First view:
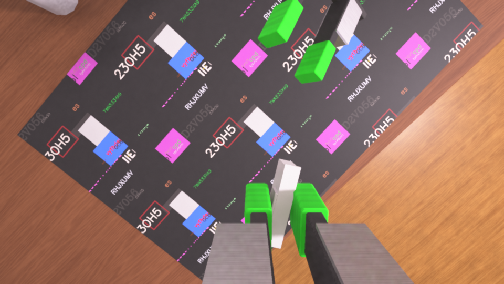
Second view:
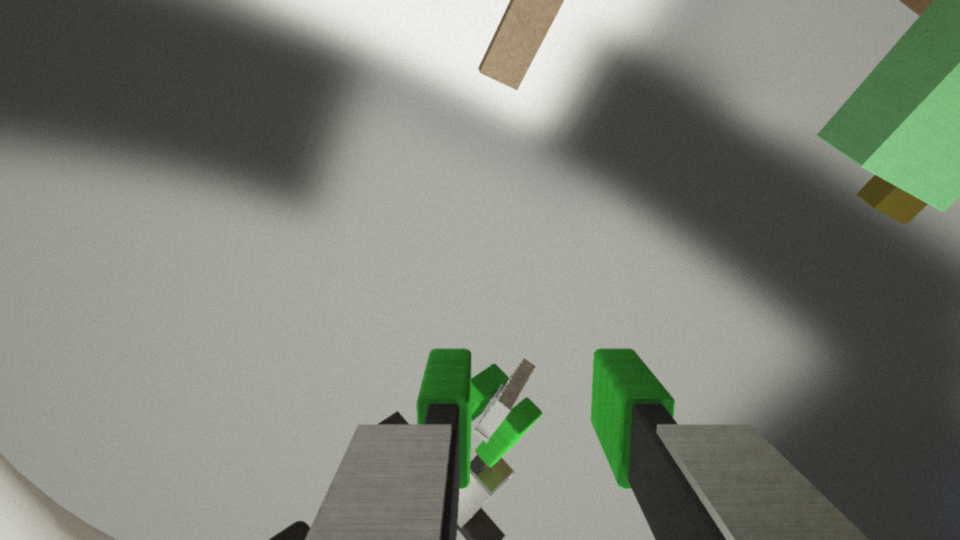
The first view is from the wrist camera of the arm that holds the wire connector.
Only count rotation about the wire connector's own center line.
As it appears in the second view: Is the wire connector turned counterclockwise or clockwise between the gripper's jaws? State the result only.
Counterclockwise
